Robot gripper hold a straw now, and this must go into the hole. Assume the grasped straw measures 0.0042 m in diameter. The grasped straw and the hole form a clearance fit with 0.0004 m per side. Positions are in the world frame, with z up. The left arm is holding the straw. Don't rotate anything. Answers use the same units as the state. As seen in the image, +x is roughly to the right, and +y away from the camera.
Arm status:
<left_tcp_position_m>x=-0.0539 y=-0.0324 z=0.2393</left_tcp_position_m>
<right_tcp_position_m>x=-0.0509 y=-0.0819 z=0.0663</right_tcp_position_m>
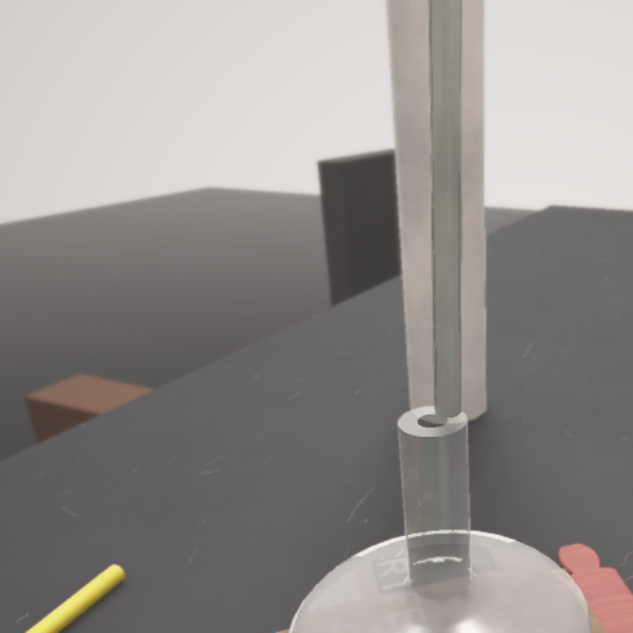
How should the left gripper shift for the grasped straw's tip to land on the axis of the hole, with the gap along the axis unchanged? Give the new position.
x=-0.0564 y=-0.0317 z=0.2393
